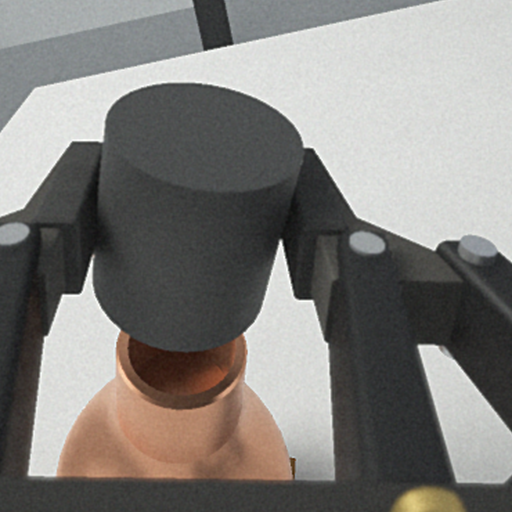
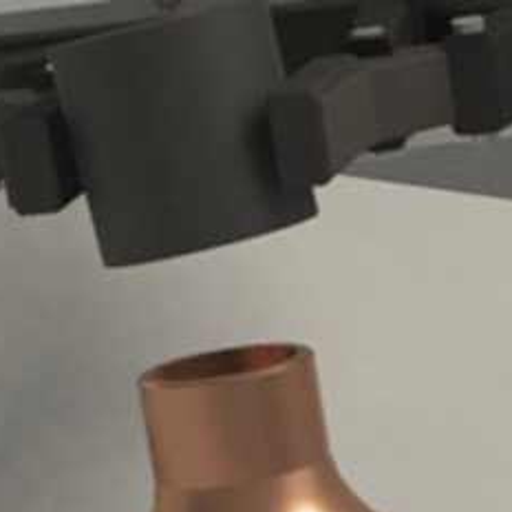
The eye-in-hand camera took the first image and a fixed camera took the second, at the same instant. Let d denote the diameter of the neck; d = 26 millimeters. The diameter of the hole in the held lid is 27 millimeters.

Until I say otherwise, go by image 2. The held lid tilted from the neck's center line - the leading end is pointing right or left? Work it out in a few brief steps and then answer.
Leading end at [211, 240]
30 mm back along its center line: [159, 34]
If it were straight, that would be at [175, 31]
The difference has a component of 16.5 px left
At about 7.09 px/mm, that's 16.5 / 7.09 = 2.3 mm
Its tail end leans asin(2.3 / 30) = 4° that way, so its leading end points right
Answer: right
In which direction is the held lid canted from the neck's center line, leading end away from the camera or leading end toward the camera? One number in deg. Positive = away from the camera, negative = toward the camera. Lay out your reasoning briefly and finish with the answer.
If it were straight, the held lid would be seen about 82° from end-on
It's seen about 86° from end-on
Its tail end leans 86 - 82 = 4° away from the camera, so its leading end points toward the camera
Answer: -4
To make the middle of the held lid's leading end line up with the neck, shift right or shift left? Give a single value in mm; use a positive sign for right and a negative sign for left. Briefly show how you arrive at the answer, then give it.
Leading end at [211, 240], neck at [225, 363]
Gap along the axis ≈ 17.8 mm
Pushed straight on, it lands at [232, 362]
Its miss has a component of 7.7 px right
Scale that way ≈ 6.96 px/mm
Offset = 7.7 / 6.96 = 1.1 mm
Answer: -1.1
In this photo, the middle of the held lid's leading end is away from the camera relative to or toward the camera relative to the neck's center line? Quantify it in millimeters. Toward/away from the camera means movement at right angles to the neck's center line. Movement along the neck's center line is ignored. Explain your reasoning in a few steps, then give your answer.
Image 2: leading end at [211, 240], neck at [225, 363]
Image 1: leading end at [179, 274], neck at [182, 344]
Let g be the gap along the axis, d the offset away from image 2's camera, and s the offset to the right in image 2
s ≈ 1.1 mm
In image 2 it looks 17.4 mm out along the axis: 0.98 g + 0.18 d = 17.4
In image 1 it looks 11.4 mm out along the axis: 0.64 g - 0.72 d - 0.25 s = 11.4
Solving: g = 17.8 mm, d = -0.4 mm
Answer: 0.4 mm toward
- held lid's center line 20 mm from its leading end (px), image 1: [195, 187]
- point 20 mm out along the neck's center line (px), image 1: [186, 264]
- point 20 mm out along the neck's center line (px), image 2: [201, 226]
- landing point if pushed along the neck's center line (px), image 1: [176, 344]
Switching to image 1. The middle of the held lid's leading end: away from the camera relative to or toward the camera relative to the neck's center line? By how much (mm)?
0.1 mm toward
